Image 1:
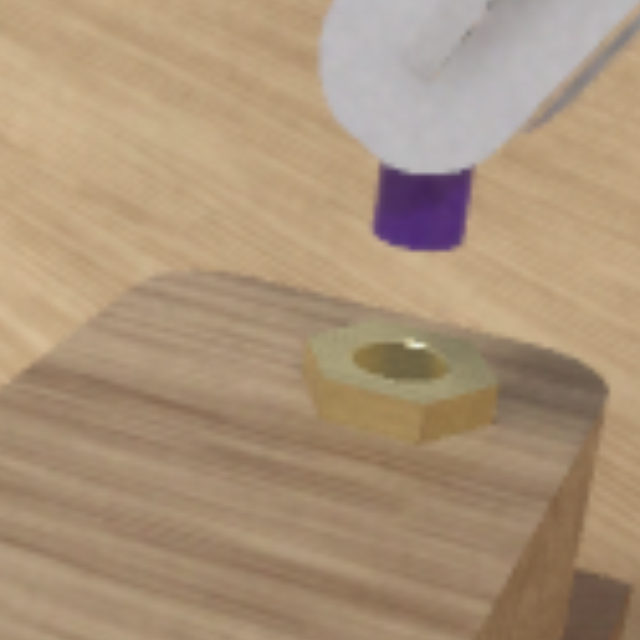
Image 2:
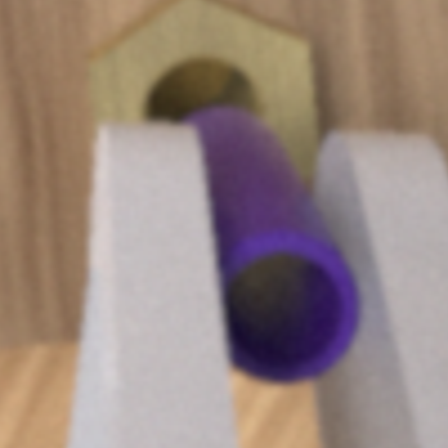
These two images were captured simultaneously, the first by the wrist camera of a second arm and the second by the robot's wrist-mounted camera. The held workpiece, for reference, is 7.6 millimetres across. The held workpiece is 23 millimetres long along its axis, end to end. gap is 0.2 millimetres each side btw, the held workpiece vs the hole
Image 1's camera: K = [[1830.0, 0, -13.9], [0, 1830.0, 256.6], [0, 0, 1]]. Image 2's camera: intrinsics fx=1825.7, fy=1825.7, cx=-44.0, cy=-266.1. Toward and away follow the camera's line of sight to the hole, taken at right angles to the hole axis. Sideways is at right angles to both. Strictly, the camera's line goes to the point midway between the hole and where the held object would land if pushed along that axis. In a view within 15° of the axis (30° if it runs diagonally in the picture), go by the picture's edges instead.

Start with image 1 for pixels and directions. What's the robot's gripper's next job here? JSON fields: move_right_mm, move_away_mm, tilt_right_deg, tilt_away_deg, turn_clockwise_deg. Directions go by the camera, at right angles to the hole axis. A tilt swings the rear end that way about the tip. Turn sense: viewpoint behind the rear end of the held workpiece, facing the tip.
{"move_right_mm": 0.1, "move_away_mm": 0.1, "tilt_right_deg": 0, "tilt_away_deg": 0, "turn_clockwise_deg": 0}
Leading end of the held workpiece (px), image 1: [417, 234]
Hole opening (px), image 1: [400, 359]
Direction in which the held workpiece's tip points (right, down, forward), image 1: [-0.04, 0.93, 0.38]
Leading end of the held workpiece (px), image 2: [224, 168]
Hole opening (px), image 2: [205, 118]
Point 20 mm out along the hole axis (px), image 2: [245, 213]
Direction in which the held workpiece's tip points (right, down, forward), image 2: [0.02, -0.06, 1.00]
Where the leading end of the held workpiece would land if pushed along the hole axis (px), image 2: [202, 118]
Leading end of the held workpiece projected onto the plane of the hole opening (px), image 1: [399, 360]
